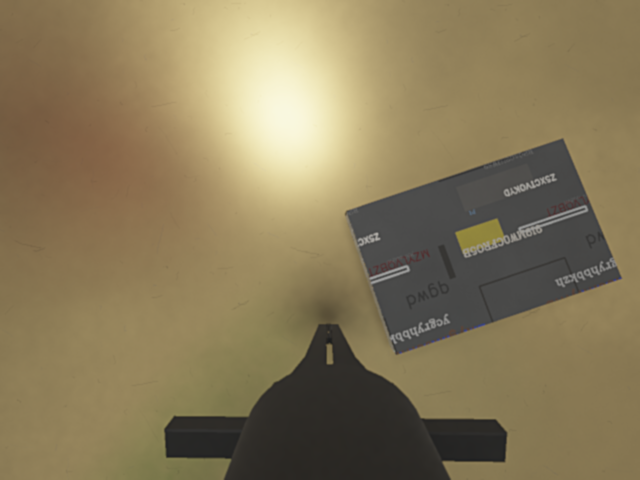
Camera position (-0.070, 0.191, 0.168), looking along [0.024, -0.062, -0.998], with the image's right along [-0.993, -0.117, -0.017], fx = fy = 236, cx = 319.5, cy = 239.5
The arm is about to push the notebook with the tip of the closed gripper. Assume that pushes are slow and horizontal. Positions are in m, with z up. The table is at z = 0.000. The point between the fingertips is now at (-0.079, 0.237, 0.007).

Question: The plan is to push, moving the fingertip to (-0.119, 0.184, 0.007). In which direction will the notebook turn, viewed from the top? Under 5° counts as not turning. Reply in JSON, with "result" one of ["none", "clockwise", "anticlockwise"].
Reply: {"result": "clockwise"}

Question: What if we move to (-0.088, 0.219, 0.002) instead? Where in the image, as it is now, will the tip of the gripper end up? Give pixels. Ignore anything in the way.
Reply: (344, 298)

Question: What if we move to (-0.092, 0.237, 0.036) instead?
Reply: (353, 345)
